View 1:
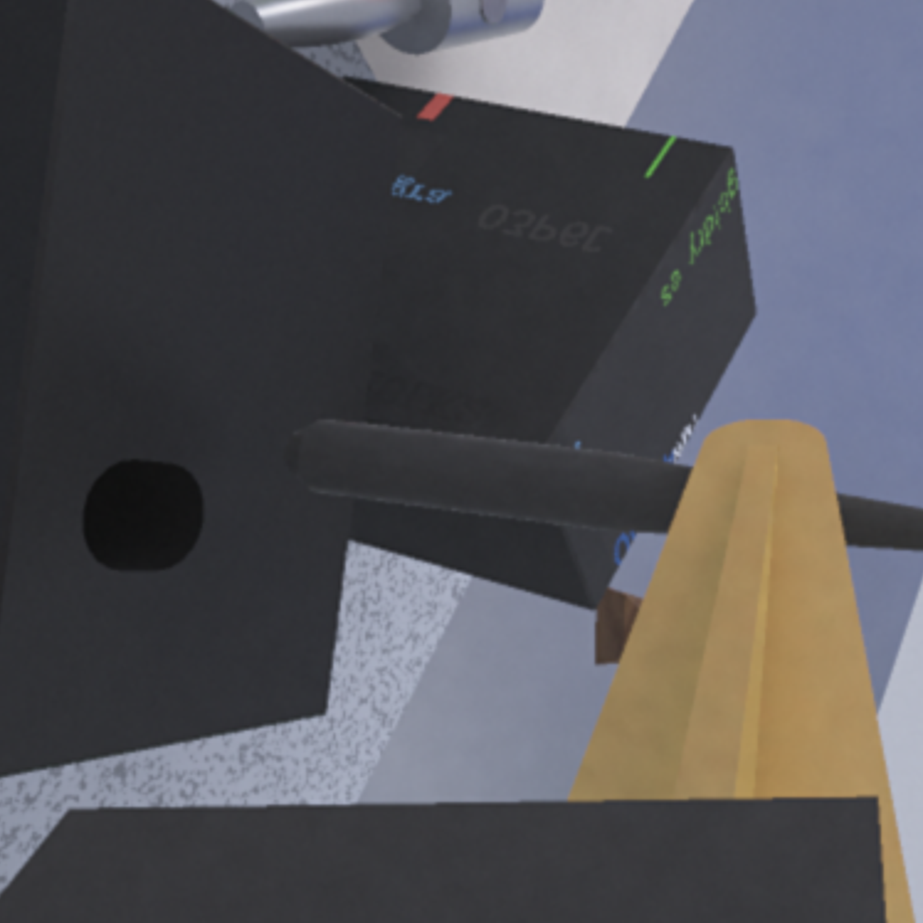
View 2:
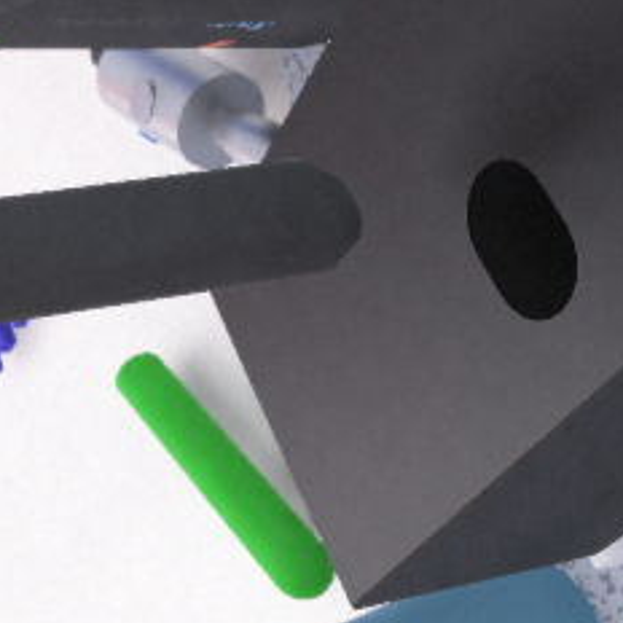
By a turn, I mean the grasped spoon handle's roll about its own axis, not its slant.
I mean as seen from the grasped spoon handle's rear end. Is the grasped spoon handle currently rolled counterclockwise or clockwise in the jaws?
Clockwise
